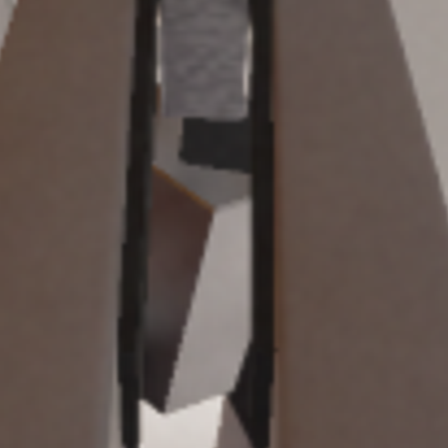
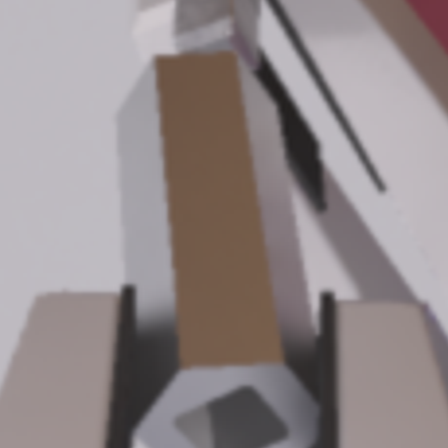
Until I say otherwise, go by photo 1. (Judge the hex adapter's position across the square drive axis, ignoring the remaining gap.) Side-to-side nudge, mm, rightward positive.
-1.7 mm

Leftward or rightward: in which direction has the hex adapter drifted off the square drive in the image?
Rightward

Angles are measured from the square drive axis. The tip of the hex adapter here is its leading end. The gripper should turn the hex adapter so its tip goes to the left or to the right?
So the tip goes to the left.
